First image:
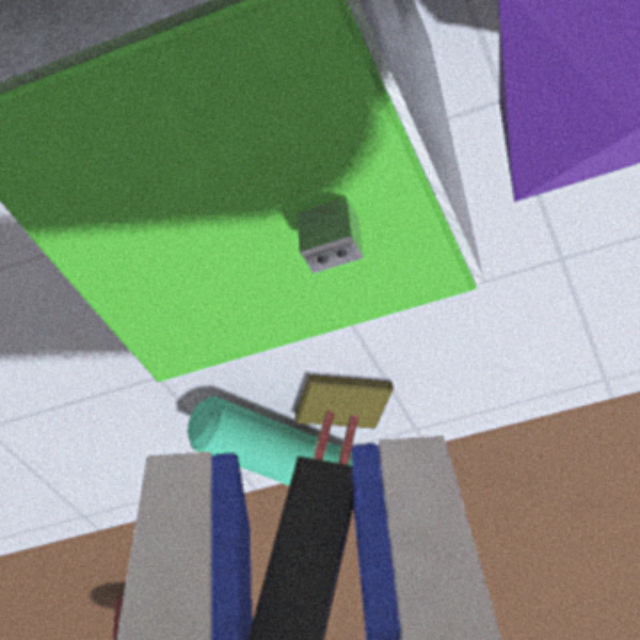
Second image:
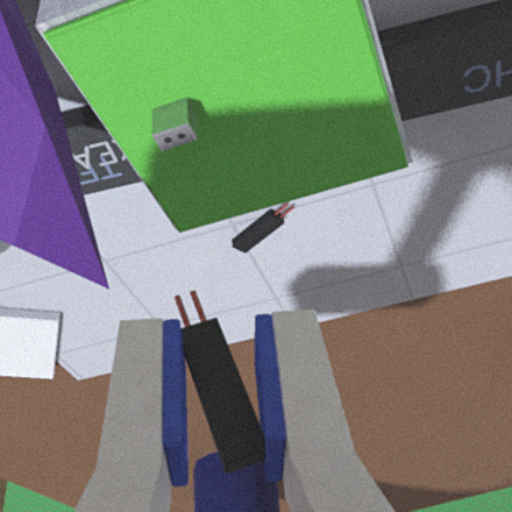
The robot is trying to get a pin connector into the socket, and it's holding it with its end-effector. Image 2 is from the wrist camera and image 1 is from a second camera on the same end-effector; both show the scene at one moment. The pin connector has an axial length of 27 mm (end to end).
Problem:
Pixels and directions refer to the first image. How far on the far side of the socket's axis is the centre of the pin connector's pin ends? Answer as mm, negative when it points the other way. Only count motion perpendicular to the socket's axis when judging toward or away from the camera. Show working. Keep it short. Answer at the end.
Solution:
The first image: tip at (341, 415), socket at (331, 257)
The second image: tip at (185, 294), socket at (174, 138)
Let g be the gap along the axis, d the offset away from the first image's camera, and s the offset to the right in the first image
s ≈ -0.6 mm
In the first image it looks 16.2 mm out along the axis: 0.74 g + 0.67 d = 16.2
In the second image it looks 24.2 mm out along the axis: 0.69 g - 0.72 d + 0.07 s = 24.2
Solving: g = 28.0 mm, d = -6.8 mm
So: -6.8
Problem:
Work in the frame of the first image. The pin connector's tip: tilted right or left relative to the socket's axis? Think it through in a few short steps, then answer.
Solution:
Tip at (341, 415)
20 mm back along its center line: (296, 598)
If it were straight, that would be at (359, 603)
The difference has a component of 61.9 px left
At about 11.12 px/mm, that's 61.9 / 11.12 = 5.6 mm
Its tail end leans asin(5.6 / 20) = 16° that way, so its tip points right
So: right
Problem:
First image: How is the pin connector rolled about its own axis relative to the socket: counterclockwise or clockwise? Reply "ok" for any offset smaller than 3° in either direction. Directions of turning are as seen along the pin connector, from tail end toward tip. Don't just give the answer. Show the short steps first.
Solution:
Across its tip, its midline runs from (325, 413) to (358, 418)
Matched to the socket, that would run from (326, 416) to (357, 415)
So it's rolled about 19° clockwise
So: clockwise
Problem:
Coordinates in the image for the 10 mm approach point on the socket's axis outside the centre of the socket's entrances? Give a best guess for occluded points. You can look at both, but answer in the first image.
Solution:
(338, 320)
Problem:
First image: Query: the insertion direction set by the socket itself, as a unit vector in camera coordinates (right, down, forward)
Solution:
[-0.04, -0.71, 0.70]
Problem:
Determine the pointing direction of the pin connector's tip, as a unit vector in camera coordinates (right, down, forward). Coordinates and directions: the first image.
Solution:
[0.24, -0.70, 0.67]
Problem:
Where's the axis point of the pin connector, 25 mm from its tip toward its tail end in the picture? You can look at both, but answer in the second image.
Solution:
(241, 444)
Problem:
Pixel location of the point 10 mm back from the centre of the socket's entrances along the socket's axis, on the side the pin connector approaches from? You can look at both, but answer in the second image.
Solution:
(175, 180)
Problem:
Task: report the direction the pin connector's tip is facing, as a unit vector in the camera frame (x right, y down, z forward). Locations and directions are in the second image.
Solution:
[-0.31, -0.67, 0.67]
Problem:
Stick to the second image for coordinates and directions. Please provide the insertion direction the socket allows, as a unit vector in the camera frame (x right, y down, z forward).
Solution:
[-0.04, -0.71, 0.70]
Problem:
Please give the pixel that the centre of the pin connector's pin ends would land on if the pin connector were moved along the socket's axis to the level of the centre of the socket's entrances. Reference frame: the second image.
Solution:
(182, 165)
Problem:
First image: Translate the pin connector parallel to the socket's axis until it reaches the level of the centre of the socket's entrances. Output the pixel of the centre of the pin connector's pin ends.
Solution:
(323, 220)
